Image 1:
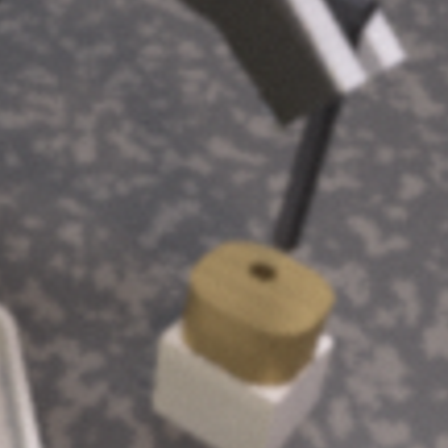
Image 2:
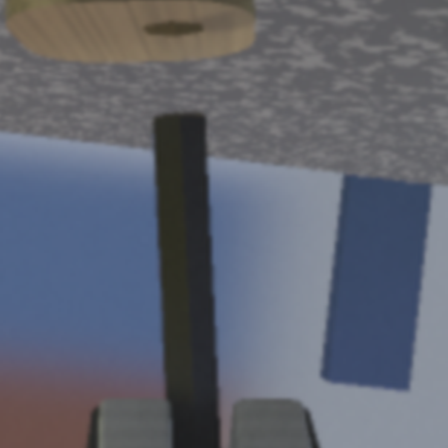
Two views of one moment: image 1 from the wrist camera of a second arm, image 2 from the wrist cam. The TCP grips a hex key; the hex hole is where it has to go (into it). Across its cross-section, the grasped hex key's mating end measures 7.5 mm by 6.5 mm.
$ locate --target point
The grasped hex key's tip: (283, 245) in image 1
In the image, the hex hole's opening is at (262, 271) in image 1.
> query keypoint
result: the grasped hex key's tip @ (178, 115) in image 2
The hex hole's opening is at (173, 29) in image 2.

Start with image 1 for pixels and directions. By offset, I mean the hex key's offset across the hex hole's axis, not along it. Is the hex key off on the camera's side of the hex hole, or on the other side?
the camera's side
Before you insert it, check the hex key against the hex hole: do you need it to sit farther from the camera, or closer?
Farther
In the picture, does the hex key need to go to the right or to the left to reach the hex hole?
It needs to go to the left.
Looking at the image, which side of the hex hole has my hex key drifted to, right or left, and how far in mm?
Right, 3 mm
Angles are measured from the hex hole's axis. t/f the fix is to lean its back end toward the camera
true
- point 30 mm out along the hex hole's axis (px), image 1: (288, 171)
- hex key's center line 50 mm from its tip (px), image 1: (338, 61)
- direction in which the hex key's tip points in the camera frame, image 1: [-0.17, 0.81, 0.56]
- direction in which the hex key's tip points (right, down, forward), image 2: [-0.05, -1.00, 0.02]
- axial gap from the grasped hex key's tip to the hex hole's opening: 10 mm
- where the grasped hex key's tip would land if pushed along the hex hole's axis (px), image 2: (177, 35)
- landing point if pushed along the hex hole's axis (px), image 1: (275, 277)
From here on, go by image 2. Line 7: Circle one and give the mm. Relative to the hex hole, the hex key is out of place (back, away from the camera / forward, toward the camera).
Back, away from the camera, 3 mm
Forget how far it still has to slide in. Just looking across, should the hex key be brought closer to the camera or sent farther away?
closer
